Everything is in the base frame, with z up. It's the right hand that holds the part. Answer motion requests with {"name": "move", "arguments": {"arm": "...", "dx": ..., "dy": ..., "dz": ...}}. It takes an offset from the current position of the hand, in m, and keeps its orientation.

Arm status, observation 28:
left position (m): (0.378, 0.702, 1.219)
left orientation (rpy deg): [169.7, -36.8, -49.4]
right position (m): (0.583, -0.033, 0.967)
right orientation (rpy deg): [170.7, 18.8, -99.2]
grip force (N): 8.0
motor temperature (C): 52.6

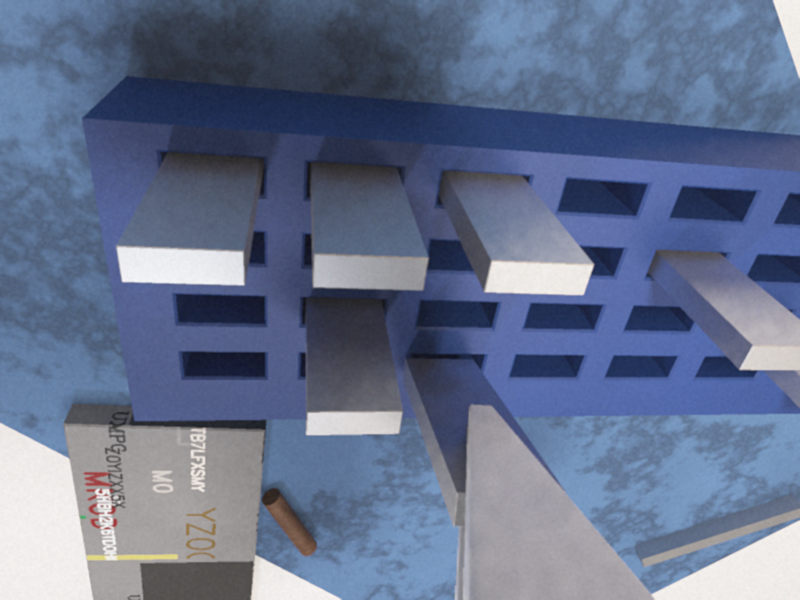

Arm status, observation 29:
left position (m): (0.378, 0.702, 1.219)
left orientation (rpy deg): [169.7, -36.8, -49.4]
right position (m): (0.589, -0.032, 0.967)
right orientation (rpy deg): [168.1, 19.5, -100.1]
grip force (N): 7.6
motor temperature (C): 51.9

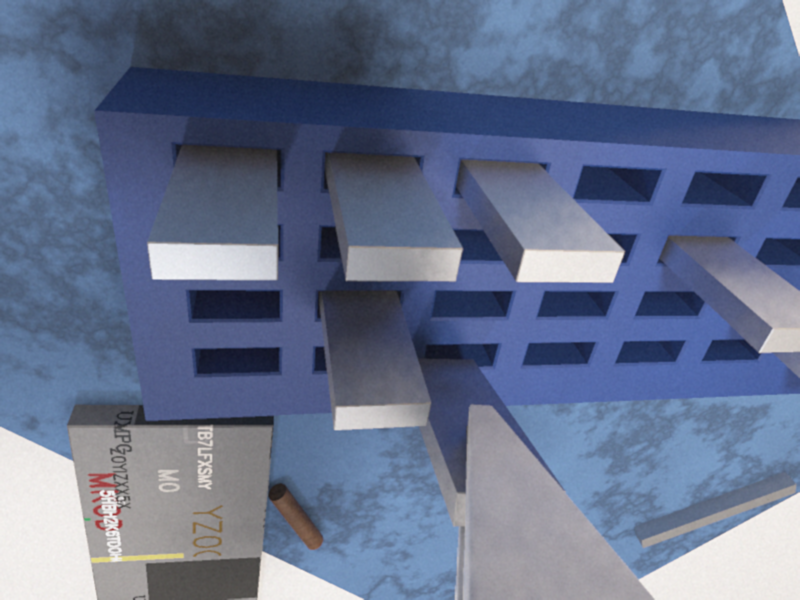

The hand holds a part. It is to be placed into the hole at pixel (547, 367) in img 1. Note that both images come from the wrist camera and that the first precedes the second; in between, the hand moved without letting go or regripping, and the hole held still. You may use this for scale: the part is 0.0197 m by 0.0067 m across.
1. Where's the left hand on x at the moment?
0.378 m
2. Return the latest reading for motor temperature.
51.9 C
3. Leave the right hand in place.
{"name": "move", "arguments": {"arm": "right", "dx": 0.000, "dy": 0.000, "dz": 0.000}}
